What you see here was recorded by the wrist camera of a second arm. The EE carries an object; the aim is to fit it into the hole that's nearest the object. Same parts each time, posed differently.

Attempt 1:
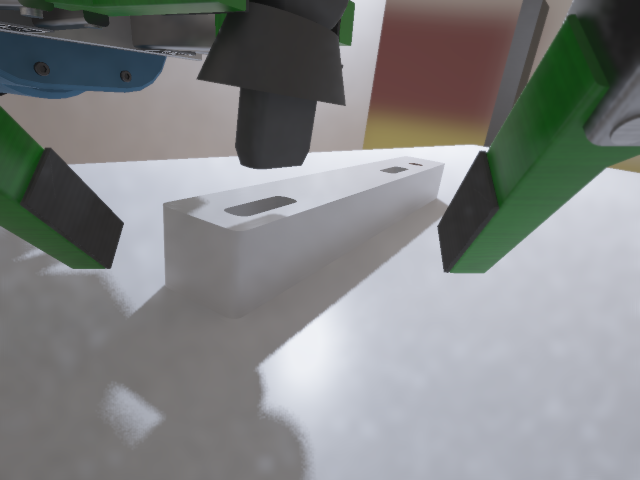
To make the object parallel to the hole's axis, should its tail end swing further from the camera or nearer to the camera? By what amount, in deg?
nearer, 0.1 degrees
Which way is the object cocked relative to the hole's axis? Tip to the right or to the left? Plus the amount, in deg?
left, 2.7 degrees
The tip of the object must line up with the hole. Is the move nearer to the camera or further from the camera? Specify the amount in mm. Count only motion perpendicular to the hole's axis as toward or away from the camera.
further, 2 mm
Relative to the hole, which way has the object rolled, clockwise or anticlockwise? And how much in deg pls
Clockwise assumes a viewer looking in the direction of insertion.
0.0 degrees
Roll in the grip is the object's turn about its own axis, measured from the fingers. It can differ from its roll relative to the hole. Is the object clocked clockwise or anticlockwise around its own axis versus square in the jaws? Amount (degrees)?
clockwise, 0.1 degrees
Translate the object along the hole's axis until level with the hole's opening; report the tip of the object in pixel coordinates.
(270, 207)
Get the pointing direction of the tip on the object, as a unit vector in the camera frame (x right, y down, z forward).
[-0.17, 0.92, 0.34]
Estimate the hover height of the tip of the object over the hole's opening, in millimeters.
14 mm

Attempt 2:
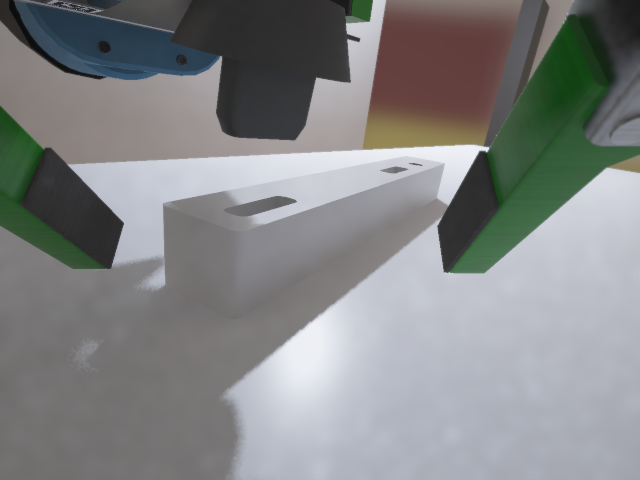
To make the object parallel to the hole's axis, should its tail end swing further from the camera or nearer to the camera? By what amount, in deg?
further, 6.9 degrees
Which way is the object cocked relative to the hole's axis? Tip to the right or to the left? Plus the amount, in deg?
left, 6.1 degrees
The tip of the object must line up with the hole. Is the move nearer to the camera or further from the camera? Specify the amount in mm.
nearer, 2 mm
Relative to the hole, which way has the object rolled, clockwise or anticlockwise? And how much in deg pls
clockwise, 16.2 degrees
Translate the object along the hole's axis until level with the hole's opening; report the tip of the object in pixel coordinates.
(256, 203)
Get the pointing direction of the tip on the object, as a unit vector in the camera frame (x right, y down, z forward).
[-0.24, 0.87, 0.44]
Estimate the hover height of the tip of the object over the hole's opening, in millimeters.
22 mm

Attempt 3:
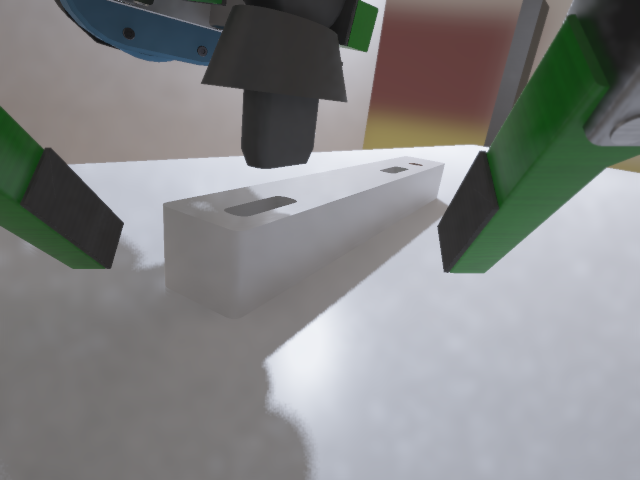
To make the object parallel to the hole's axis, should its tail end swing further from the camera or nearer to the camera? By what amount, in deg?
nearer, 0.1 degrees
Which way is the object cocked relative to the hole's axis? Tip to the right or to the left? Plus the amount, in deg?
0.0 degrees
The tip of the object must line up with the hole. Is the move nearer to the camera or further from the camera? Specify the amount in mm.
0 mm
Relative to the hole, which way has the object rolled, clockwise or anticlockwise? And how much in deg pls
0.0 degrees
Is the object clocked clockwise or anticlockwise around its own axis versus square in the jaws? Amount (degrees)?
anticlockwise, 21.1 degrees
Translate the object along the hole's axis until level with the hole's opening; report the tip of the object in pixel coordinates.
(275, 205)
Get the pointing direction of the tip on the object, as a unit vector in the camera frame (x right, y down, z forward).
[-0.12, 0.93, 0.35]
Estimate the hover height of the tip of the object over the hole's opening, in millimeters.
14 mm

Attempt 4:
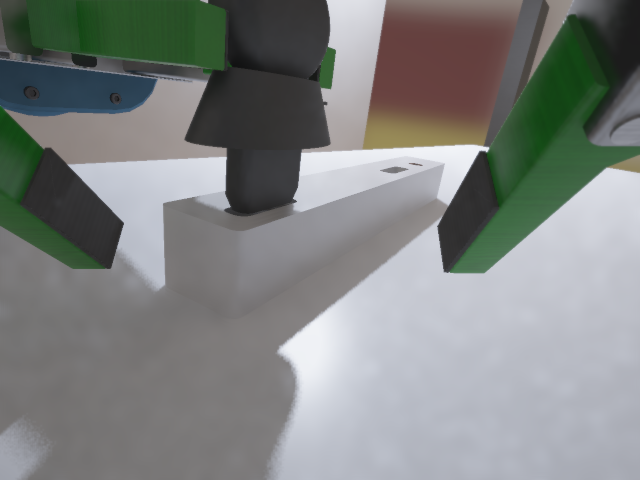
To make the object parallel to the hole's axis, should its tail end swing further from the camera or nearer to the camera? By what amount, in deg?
0.0 degrees
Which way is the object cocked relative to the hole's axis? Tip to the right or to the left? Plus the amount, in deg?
0.0 degrees
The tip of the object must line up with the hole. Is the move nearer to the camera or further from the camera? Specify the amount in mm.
0 mm
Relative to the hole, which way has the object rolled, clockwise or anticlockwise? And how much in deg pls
0.0 degrees
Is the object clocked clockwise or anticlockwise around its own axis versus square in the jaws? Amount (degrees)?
0.0 degrees
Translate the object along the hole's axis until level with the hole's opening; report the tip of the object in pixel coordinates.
(263, 205)
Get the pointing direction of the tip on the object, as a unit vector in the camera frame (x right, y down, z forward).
[-0.12, 0.93, 0.35]
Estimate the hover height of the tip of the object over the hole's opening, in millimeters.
0 mm

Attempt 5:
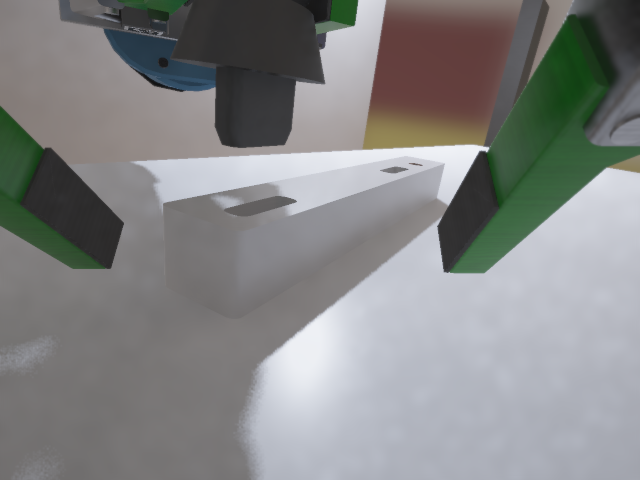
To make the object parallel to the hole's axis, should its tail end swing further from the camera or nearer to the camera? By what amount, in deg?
0.0 degrees
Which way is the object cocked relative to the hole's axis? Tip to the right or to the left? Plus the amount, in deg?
0.0 degrees
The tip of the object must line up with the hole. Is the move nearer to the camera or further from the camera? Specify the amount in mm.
nearer, 3 mm
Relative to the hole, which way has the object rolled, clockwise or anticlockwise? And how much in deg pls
clockwise, 0.1 degrees
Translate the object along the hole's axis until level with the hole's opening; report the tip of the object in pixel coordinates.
(252, 201)
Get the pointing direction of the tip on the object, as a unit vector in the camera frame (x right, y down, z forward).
[-0.12, 0.93, 0.35]
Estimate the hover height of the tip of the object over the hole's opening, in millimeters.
19 mm

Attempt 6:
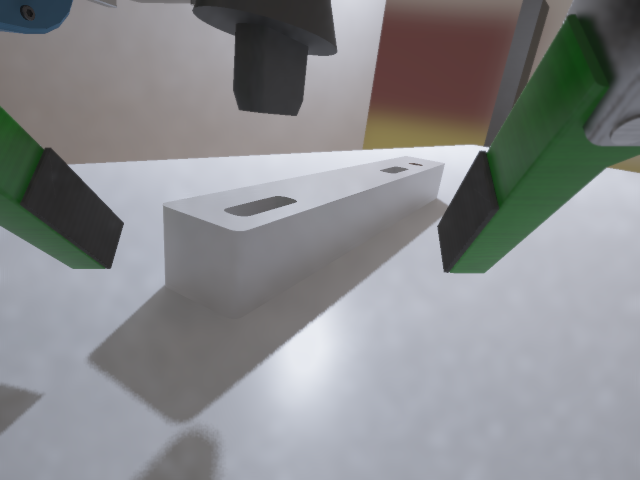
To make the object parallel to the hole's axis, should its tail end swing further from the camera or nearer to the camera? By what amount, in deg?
nearer, 1.8 degrees
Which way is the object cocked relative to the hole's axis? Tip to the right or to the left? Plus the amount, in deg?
left, 0.2 degrees
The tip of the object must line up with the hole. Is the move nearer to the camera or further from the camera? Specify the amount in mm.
0 mm
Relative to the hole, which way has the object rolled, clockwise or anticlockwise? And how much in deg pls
anticlockwise, 7.5 degrees
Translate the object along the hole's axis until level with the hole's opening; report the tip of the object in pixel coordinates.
(263, 205)
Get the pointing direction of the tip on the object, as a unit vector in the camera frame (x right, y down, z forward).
[-0.12, 0.94, 0.32]
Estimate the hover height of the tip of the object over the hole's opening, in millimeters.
29 mm

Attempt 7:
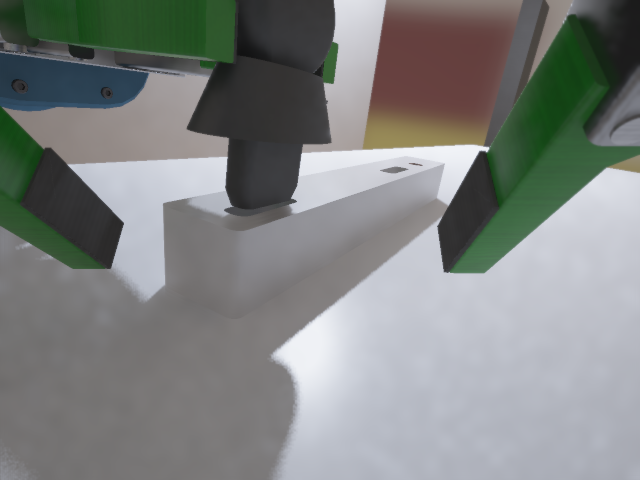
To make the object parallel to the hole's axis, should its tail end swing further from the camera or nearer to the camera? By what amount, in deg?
nearer, 1.5 degrees
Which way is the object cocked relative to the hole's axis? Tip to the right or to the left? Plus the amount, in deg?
left, 2.2 degrees
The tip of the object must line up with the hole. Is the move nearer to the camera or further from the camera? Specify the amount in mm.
further, 3 mm
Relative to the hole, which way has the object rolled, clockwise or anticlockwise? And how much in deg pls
anticlockwise, 2.5 degrees
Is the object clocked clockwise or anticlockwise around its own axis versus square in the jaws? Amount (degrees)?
0.0 degrees
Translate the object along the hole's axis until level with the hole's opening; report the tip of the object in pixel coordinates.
(262, 207)
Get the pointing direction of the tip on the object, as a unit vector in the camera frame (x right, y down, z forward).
[-0.15, 0.93, 0.32]
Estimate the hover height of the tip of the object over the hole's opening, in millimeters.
2 mm

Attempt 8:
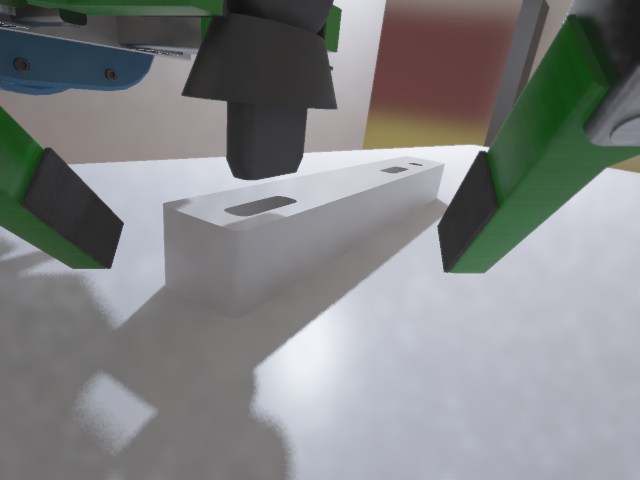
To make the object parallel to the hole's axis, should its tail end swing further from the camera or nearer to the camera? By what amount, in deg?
further, 0.1 degrees
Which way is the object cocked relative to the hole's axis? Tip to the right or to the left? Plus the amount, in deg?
right, 0.9 degrees
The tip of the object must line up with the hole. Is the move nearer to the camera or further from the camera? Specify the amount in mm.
further, 4 mm
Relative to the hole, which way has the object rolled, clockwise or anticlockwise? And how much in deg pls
0.0 degrees
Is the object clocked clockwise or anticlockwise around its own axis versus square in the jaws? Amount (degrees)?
0.0 degrees
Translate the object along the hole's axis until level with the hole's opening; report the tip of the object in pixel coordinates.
(264, 208)
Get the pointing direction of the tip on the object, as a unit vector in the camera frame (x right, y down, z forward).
[-0.11, 0.93, 0.36]
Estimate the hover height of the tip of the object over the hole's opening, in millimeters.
11 mm
